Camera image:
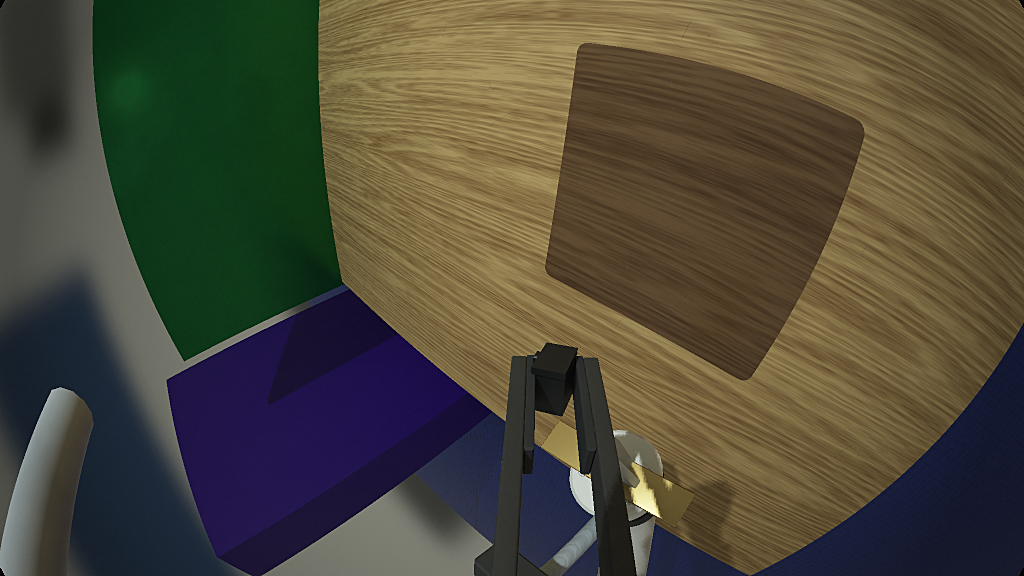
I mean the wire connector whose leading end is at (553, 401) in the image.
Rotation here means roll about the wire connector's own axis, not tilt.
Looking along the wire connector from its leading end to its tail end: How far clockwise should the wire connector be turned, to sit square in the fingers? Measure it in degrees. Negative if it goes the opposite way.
+20
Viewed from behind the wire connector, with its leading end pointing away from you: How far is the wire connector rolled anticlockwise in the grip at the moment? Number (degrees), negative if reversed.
-20
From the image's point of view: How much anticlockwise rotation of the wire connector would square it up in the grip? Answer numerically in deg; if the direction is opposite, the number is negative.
+20
